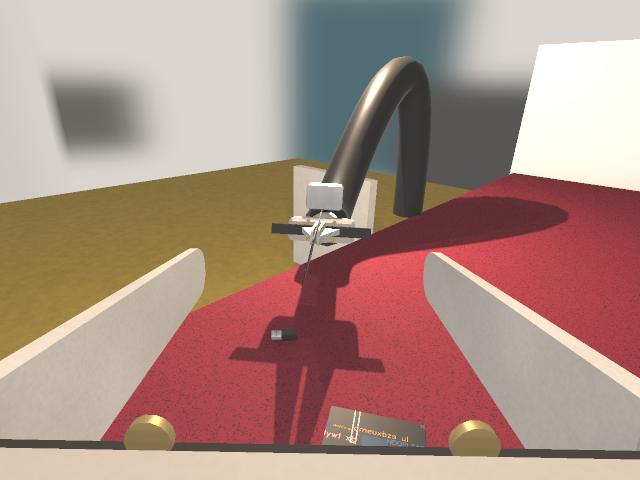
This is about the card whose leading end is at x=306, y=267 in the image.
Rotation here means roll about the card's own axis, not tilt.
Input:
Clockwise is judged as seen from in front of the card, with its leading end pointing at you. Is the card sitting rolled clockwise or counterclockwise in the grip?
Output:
Clockwise
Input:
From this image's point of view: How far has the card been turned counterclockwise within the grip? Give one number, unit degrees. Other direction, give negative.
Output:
-11
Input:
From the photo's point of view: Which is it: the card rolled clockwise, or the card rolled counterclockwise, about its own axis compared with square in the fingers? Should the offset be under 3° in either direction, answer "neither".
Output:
Clockwise
